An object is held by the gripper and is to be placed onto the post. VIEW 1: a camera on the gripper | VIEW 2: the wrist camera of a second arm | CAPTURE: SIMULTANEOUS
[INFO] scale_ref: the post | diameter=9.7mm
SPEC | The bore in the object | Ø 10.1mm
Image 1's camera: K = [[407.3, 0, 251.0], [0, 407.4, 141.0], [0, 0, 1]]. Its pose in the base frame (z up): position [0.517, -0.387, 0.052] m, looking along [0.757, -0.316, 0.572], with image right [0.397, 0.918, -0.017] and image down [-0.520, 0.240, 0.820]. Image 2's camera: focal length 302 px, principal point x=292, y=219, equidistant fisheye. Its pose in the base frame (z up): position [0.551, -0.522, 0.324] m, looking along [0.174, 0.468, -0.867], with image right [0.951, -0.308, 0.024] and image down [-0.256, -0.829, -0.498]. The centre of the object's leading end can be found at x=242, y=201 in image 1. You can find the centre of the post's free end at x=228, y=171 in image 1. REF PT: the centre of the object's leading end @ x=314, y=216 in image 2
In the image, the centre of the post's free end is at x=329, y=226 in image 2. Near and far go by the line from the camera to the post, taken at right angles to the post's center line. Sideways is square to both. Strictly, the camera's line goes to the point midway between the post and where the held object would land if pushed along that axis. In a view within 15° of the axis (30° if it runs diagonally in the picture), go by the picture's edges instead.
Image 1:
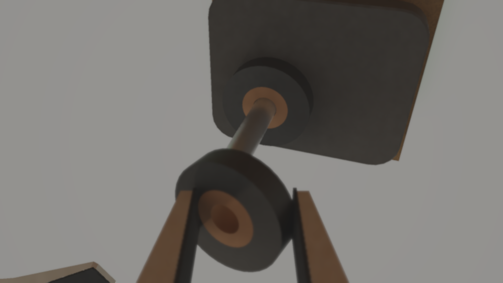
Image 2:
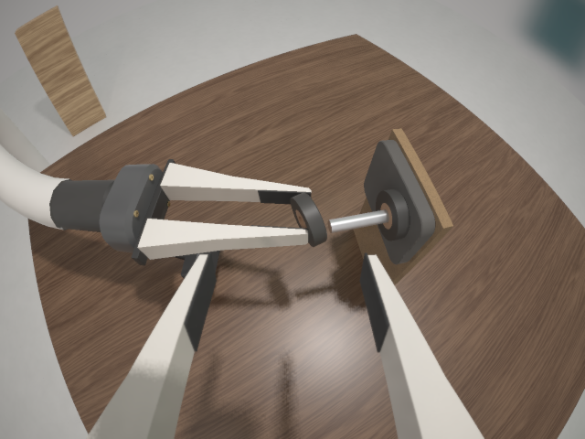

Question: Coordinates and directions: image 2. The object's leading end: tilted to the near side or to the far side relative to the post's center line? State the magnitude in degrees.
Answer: 2° to the far side
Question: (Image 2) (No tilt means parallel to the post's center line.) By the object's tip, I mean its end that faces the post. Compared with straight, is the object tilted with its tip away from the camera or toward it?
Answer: It's tilted with its tip away from the camera.
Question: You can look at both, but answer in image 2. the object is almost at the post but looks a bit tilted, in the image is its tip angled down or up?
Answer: its tip is angled up.
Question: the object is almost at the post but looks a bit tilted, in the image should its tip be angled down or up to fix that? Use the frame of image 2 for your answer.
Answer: its tip should be angled down.
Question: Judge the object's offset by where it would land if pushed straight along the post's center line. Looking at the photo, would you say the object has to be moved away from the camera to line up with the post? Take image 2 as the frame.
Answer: No
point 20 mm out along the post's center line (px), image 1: x=204, y=212
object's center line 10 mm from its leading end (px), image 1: x=224, y=219
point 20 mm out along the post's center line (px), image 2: x=302, y=231
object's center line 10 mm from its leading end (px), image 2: x=302, y=222
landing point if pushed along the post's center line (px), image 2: x=327, y=214
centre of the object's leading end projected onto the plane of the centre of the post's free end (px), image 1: x=251, y=183
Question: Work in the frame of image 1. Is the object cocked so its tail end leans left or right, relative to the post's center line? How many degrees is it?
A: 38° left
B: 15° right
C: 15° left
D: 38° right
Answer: C
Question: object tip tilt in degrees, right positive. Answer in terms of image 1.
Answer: 15
